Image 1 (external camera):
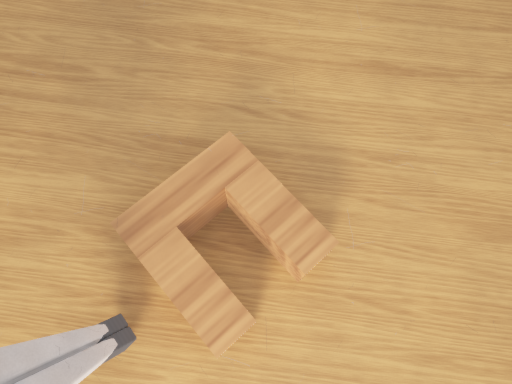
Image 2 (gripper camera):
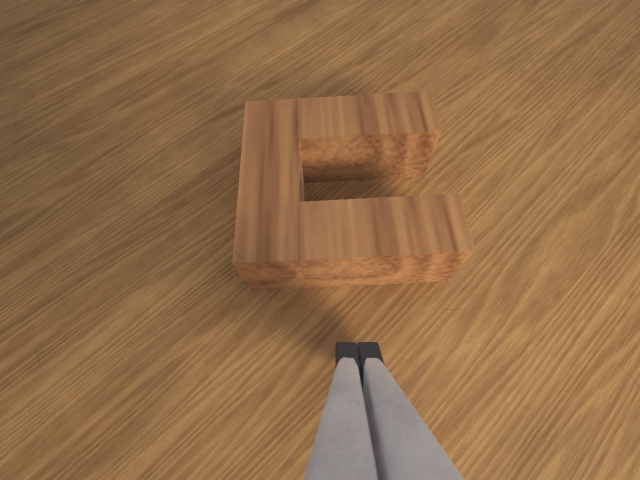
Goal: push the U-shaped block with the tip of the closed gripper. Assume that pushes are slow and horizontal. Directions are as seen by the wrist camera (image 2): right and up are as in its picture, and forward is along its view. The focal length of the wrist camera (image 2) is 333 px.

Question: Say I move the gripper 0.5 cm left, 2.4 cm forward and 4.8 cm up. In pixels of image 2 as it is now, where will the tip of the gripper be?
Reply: (340, 237)

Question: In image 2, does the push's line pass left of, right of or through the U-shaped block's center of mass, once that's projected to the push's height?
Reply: Through it

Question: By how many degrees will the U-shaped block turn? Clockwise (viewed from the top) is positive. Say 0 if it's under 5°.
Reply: 0

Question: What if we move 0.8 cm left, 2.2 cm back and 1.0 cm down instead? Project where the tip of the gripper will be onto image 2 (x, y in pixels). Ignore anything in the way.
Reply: (338, 411)

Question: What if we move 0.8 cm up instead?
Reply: (356, 337)

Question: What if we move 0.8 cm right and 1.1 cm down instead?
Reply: (377, 385)

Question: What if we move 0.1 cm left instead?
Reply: (354, 357)

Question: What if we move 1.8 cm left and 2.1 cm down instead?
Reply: (311, 410)
